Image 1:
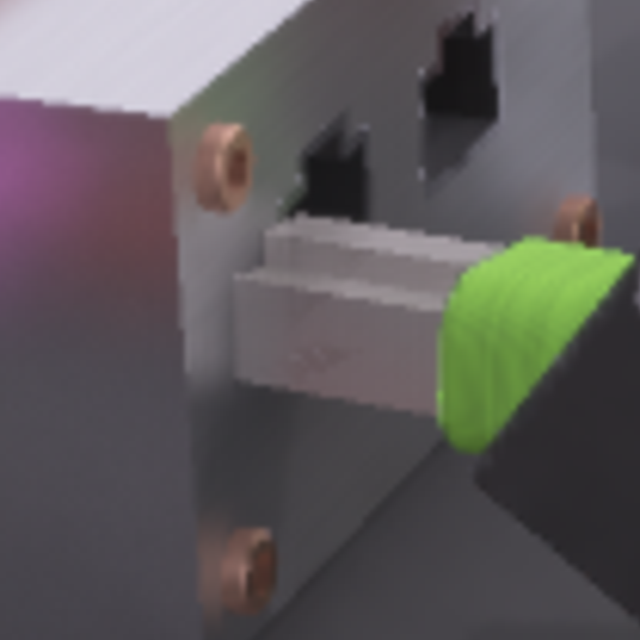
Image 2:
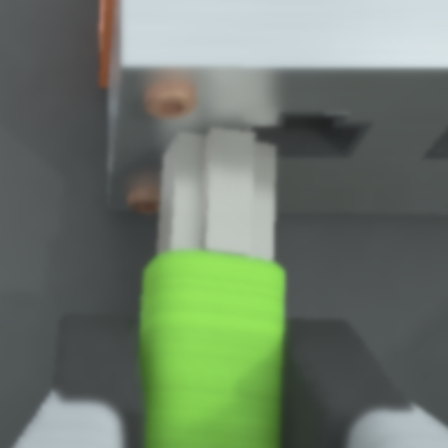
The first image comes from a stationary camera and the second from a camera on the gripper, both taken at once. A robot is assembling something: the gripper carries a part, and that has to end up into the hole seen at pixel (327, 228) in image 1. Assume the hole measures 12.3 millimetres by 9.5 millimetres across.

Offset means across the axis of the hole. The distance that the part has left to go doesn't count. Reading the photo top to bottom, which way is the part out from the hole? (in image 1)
Toward the bottom

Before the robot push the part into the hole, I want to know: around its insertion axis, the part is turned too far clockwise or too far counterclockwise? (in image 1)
Too far clockwise

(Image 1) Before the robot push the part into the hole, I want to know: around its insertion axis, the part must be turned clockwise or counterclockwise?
Counterclockwise

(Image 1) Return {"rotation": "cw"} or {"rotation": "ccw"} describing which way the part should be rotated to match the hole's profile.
{"rotation": "ccw"}

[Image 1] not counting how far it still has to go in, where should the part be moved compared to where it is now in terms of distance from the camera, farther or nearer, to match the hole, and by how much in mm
farther, 8 mm

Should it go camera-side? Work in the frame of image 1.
No.

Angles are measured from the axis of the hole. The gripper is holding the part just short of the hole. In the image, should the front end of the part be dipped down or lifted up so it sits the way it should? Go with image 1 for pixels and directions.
down

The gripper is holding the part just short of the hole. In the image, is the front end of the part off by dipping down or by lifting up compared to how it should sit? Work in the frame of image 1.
up

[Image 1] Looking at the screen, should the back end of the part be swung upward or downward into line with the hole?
upward

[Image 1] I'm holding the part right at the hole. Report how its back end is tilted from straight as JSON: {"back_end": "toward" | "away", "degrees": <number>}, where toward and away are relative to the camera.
{"back_end": "toward", "degrees": 3}

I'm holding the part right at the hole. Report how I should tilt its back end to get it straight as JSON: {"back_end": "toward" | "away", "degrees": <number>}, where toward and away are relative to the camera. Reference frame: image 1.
{"back_end": "away", "degrees": 3}
